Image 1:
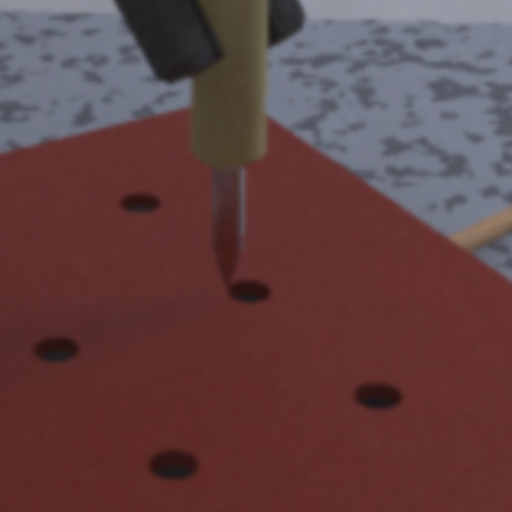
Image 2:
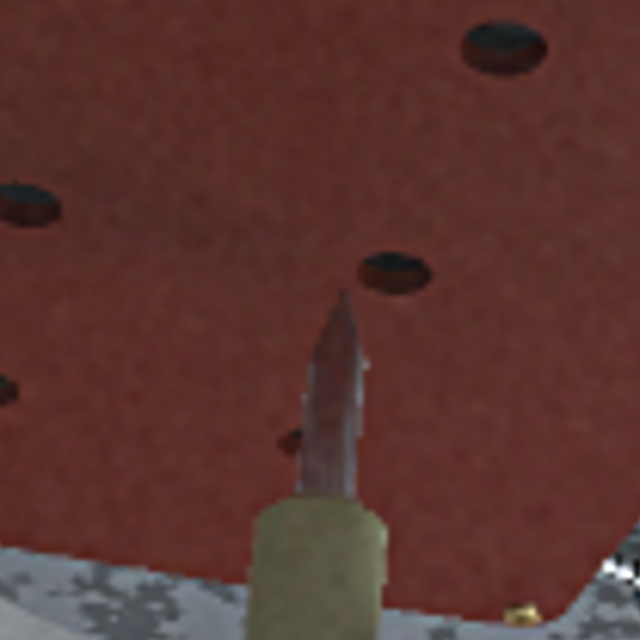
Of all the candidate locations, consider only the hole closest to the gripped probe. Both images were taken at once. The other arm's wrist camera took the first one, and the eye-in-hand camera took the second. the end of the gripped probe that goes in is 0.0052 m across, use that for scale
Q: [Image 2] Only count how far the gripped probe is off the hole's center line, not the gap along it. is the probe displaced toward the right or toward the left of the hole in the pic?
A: toward the left
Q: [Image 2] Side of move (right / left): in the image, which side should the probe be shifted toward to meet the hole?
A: Right
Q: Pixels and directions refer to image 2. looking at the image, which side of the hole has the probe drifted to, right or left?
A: left
